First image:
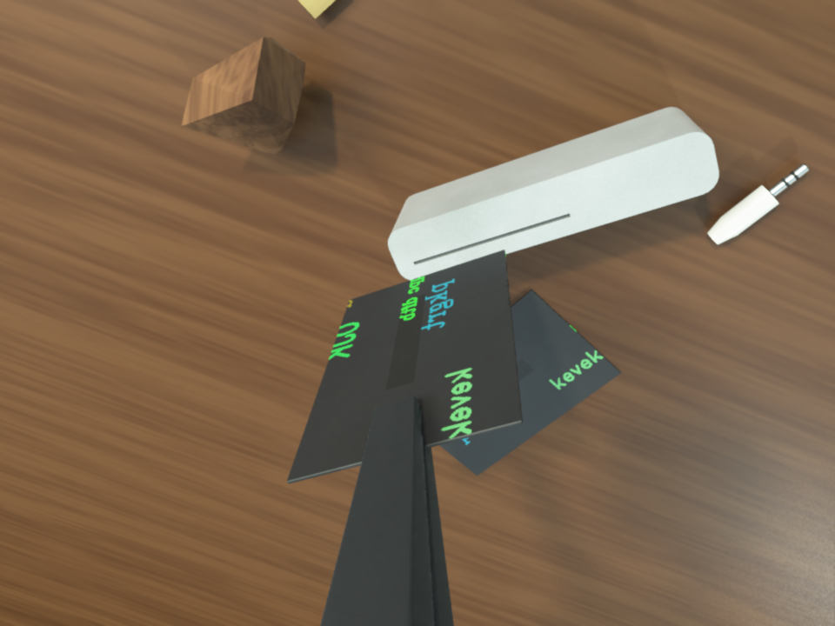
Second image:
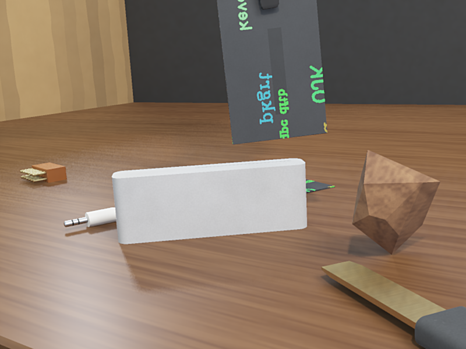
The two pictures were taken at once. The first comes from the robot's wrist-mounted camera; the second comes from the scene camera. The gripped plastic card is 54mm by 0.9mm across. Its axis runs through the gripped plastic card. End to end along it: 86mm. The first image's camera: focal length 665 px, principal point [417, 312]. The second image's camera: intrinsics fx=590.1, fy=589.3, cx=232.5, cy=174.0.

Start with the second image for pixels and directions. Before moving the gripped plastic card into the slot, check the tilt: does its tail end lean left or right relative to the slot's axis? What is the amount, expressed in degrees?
3° left

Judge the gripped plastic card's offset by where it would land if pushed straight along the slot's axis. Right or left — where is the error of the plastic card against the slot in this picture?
Right

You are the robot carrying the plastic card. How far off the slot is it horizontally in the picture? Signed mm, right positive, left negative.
+21 mm

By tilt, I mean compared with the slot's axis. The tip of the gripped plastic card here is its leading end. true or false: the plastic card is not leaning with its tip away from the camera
true

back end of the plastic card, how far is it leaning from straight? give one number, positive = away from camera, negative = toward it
+2°

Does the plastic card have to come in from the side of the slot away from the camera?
Yes

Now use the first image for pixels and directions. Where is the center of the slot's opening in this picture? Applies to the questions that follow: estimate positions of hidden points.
[489, 240]

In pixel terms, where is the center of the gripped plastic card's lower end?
[425, 276]

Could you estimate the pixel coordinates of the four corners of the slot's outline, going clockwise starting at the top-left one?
[416, 261], [566, 214], [567, 217], [417, 264]

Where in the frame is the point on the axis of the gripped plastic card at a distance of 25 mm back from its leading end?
[419, 313]

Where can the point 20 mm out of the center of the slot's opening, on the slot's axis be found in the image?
[486, 264]

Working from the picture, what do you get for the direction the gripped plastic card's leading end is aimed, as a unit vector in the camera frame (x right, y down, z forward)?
[0.07, -0.49, 0.87]

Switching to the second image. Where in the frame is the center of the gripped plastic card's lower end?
[280, 138]

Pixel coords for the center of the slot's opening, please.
[243, 164]

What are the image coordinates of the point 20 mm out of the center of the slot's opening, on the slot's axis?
[241, 128]

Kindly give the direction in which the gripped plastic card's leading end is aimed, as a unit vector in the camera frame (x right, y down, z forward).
[0.11, 0.98, 0.18]

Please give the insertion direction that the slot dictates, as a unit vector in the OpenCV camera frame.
[0.05, 0.98, 0.21]

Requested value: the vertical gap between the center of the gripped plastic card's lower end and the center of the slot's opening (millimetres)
13

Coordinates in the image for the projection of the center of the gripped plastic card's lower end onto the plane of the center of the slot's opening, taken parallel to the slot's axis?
[281, 161]

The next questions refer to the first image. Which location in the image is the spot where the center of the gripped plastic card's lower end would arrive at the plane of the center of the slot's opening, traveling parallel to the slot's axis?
[429, 260]

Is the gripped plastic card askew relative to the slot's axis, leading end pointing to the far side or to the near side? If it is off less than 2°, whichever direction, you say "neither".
neither

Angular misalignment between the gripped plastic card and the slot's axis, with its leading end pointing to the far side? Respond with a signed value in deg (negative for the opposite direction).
0

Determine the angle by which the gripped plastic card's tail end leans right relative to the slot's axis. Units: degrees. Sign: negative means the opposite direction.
+4

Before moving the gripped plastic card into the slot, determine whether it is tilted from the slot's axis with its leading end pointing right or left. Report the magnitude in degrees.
4° left

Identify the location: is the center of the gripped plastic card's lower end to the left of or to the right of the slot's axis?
Left

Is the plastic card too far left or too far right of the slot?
left
